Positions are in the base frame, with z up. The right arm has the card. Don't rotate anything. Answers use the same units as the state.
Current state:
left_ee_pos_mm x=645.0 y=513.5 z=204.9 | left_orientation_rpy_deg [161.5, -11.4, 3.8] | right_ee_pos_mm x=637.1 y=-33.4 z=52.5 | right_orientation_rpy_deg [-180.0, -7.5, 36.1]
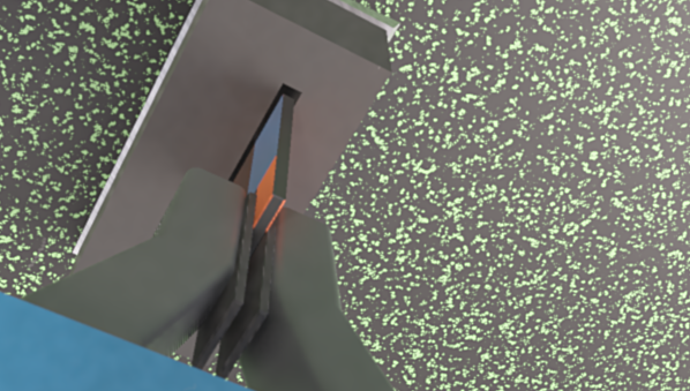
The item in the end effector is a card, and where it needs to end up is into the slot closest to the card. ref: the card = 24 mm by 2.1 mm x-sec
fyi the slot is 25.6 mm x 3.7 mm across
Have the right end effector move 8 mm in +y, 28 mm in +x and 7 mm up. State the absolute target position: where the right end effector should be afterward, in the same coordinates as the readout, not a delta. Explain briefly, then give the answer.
Now at x=637.1 y=-33.4 z=52.5
Move by x=28.0 y=8.0 z=7.0
x: 637.1 + 28.0 = 665.1
y: -33.4 + 8.0 = -25.4
z: 52.5 + 7.0 = 59.5
=> x=665.1 y=-25.4 z=59.5
